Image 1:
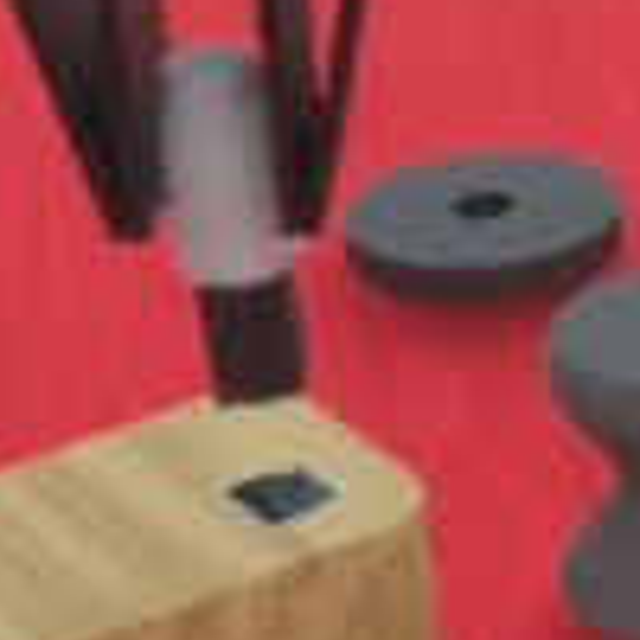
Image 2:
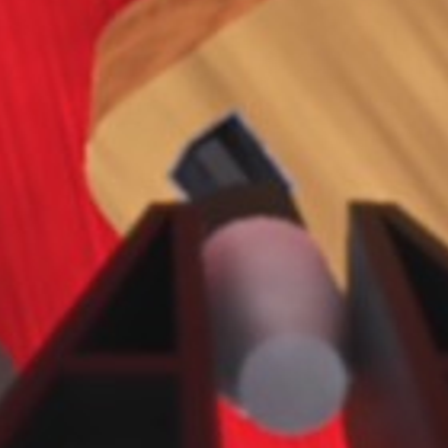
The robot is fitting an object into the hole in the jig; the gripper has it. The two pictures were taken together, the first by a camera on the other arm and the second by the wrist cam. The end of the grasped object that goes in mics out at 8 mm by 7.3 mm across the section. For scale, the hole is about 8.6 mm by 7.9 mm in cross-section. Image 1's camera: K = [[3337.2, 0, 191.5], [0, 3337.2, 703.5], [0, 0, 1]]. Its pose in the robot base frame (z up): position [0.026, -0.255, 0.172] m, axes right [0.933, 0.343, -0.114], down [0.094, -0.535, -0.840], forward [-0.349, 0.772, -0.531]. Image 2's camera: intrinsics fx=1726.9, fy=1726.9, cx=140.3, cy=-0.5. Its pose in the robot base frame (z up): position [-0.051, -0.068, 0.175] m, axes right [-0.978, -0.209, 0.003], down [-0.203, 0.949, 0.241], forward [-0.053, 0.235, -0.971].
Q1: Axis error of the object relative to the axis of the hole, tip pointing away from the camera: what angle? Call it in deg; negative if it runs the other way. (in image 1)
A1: 1.5
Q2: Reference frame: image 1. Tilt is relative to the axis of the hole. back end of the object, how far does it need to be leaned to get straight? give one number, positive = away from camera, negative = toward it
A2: +1.5°
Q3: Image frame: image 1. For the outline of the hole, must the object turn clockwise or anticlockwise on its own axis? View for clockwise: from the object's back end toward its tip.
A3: anticlockwise
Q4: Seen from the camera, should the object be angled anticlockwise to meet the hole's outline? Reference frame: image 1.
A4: Yes
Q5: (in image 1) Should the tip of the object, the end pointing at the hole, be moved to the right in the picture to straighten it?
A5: No
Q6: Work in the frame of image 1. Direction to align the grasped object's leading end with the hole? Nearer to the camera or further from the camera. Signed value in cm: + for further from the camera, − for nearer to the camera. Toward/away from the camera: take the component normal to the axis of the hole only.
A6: -0.10
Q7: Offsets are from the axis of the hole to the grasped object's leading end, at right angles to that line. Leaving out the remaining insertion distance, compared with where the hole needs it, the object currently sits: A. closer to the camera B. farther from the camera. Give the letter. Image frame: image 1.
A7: B
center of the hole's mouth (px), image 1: (283, 494)
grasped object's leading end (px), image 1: (264, 383)
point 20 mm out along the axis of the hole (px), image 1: (259, 285)
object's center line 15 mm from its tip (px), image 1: (236, 225)
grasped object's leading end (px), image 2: (241, 229)
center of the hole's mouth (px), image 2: (226, 175)
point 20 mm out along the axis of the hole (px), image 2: (240, 265)
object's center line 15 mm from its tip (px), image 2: (264, 297)
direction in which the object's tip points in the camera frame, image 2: [-0.05, -0.21, 0.98]
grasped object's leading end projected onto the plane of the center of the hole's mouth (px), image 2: (234, 184)
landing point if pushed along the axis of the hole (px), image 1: (276, 490)
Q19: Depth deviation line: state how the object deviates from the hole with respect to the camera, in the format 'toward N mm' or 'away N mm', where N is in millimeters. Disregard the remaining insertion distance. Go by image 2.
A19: away 1.0 mm
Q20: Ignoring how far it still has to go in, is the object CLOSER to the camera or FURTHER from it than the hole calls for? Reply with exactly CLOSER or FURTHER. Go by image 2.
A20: FURTHER
